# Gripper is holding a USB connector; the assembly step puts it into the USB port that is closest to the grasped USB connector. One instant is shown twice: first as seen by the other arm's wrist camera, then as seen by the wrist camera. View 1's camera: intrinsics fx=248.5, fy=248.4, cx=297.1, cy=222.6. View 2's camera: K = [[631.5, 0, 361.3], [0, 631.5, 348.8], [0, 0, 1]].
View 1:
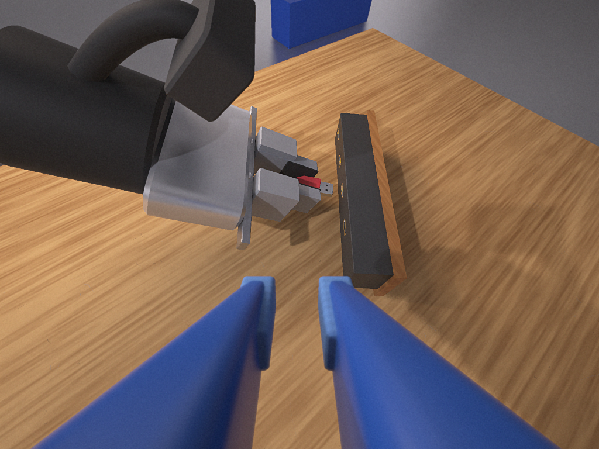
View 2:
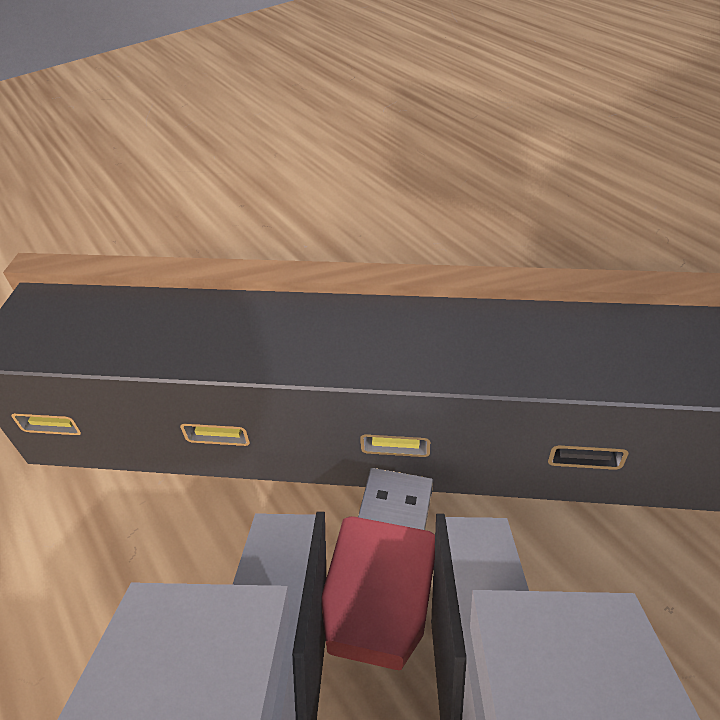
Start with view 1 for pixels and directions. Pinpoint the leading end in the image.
(332, 190)
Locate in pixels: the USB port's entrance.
(342, 190)
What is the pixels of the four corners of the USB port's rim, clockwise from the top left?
(342, 183), (343, 194), (341, 198), (341, 187)
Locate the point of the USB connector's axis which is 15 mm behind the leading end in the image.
(315, 187)
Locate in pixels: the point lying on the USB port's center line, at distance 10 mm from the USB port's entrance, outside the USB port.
(331, 190)
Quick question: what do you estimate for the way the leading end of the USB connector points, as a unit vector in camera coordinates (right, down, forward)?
[0.98, 0.18, 0.02]
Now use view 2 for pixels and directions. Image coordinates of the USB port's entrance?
(395, 445)
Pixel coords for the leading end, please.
(401, 479)
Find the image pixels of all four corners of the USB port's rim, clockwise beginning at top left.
(363, 436), (426, 440), (426, 455), (364, 451)
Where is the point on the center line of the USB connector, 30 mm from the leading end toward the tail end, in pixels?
(368, 635)
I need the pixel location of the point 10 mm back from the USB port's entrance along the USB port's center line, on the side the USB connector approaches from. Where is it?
(391, 488)
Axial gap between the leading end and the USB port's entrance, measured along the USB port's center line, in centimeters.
0.9 cm
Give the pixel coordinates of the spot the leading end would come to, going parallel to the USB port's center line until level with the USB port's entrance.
(404, 440)
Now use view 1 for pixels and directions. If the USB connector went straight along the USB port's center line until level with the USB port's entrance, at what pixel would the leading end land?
(342, 191)
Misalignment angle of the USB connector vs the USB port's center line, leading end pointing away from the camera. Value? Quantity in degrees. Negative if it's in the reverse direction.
-1
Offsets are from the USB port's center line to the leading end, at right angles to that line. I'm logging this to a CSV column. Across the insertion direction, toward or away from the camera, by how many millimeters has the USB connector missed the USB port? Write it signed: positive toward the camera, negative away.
3
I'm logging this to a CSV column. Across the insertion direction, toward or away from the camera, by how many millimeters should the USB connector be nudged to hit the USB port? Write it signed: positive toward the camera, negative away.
-3
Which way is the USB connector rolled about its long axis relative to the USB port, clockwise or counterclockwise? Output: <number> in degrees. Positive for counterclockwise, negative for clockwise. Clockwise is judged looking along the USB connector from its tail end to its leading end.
-2
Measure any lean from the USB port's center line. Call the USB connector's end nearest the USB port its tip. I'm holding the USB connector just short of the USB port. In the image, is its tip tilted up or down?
Down
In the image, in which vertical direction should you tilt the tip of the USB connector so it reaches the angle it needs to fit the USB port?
Up
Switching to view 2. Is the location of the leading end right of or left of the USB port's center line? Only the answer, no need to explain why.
Right
